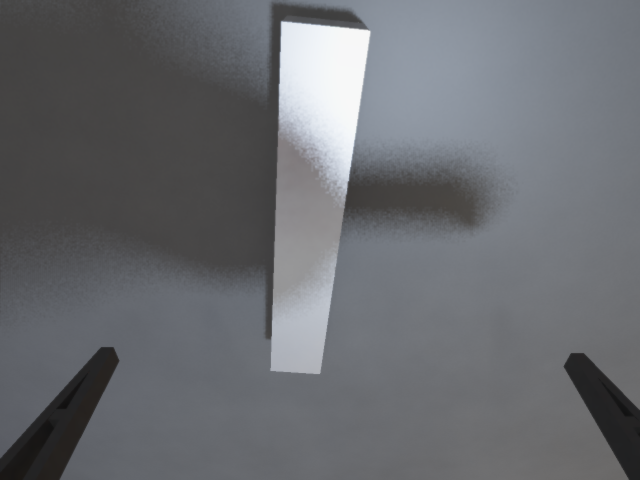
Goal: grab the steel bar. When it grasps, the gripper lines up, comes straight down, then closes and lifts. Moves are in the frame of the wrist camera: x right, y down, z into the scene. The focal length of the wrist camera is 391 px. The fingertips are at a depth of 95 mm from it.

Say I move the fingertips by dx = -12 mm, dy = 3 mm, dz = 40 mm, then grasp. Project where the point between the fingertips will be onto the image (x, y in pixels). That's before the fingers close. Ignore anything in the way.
(299, 331)

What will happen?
The fingers miss it, and close on air.
